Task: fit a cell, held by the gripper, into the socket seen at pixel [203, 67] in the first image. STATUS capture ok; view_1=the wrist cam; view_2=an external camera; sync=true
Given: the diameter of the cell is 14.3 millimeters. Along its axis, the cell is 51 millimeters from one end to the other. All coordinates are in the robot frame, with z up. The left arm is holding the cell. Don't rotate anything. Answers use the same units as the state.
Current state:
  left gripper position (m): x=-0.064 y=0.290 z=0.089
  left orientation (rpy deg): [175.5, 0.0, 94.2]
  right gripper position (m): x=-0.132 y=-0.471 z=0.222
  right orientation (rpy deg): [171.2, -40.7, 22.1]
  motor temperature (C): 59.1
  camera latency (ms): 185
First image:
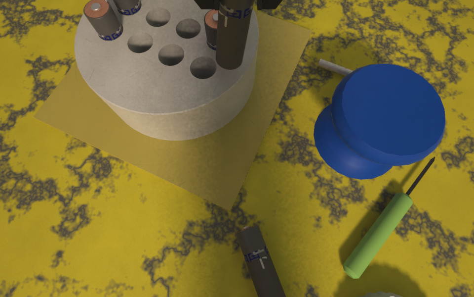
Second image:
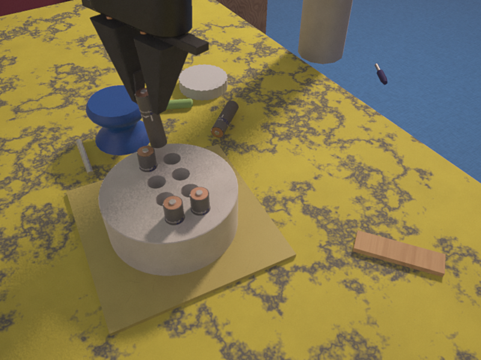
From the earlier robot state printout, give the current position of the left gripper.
x=-0.064 y=0.290 z=0.089
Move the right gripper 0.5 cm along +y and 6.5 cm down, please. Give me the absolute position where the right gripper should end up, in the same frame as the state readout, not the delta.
x=-0.132 y=-0.466 z=0.157
